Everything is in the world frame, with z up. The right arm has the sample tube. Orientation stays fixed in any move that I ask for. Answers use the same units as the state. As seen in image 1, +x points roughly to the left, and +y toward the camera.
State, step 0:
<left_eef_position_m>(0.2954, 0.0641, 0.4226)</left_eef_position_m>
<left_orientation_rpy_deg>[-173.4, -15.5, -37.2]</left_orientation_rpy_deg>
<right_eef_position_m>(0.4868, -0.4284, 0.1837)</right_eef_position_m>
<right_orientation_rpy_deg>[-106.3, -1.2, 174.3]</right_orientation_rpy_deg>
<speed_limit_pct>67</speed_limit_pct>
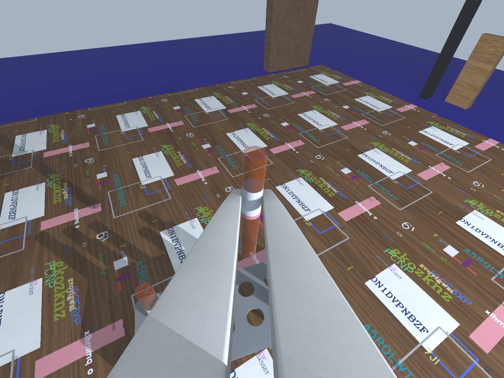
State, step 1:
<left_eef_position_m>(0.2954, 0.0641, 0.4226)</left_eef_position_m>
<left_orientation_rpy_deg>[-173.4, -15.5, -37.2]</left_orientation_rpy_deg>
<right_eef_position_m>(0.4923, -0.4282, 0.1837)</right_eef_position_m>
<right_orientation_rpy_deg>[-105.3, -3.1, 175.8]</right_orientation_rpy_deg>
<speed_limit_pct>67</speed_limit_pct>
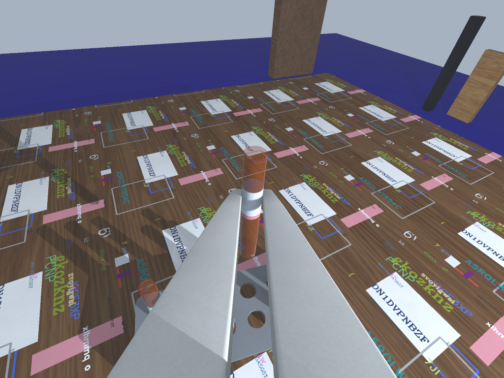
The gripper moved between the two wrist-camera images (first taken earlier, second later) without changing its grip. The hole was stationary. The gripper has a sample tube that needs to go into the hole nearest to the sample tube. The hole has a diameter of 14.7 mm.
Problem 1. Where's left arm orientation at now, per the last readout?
[-173.4, -15.5, -37.2]
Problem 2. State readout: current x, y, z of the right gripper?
(0.4923, -0.4282, 0.1837)
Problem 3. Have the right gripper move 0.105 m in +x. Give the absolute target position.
(0.5973, -0.4282, 0.1837)
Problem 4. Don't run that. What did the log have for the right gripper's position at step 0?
(0.4868, -0.4284, 0.1837)
